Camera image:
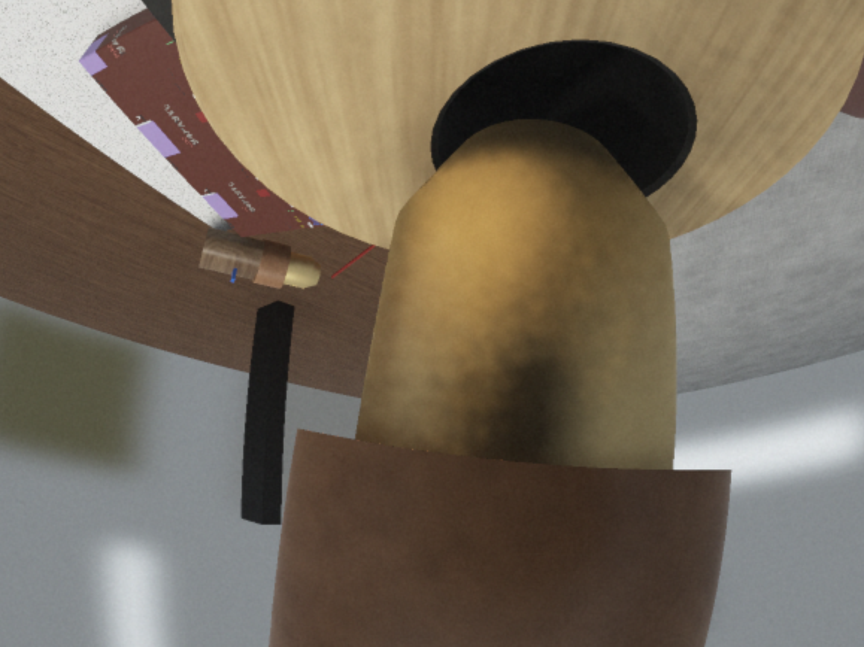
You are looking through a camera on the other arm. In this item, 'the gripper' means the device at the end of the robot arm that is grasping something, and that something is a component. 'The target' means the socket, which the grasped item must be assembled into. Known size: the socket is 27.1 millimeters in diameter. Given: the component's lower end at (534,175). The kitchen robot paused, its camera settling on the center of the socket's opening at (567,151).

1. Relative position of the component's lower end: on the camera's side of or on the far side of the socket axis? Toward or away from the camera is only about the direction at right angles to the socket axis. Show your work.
Tip at (534,175), socket at (567,151)
Gap along the axis ≈ 1.7 mm
Pushed straight in, it lands at (532,162)
Its miss has a component of 5.1 px away from the camera
Scale that way ≈ 6.02 px/mm
Offset = 5.1 / 6.02 = 0.8 mm
So: far side
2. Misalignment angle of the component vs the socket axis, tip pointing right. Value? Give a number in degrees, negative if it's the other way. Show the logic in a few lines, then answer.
Tip at (534,175)
30 mm back along its center line: (510,482)
If it were straight, that would be at (564,483)
The difference has a component of 53.4 px left
At about 12.15 px/mm, that's 53.4 / 12.15 = 4.4 mm
Its rear end leans asin(4.4 / 30) = 8° that way, so its tip points right
So: 8
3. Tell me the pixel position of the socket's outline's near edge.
(550,49)
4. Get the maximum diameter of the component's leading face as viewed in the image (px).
160
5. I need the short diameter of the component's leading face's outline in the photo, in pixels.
98
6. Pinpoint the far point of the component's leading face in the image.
(544,217)
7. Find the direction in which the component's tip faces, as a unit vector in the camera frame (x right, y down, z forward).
[0.14, -0.93, 0.33]
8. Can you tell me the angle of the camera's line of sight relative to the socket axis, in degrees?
50
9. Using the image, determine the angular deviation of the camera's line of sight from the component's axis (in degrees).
53
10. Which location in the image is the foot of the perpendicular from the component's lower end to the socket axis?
(570,164)
